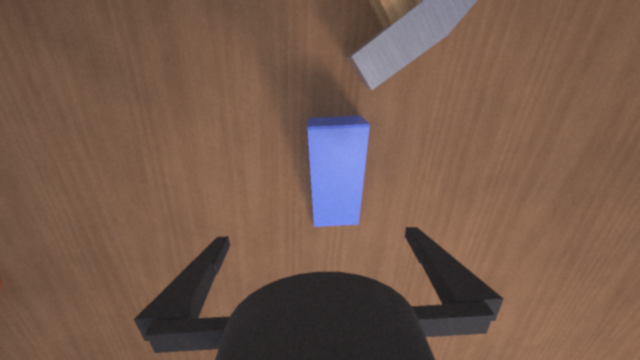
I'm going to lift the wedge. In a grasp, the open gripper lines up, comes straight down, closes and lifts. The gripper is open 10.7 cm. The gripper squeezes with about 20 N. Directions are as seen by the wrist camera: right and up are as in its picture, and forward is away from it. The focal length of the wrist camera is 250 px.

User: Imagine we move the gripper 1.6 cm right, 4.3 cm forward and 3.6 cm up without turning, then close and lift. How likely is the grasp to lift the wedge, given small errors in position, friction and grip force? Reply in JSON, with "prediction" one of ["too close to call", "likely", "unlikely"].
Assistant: {"prediction": "likely"}
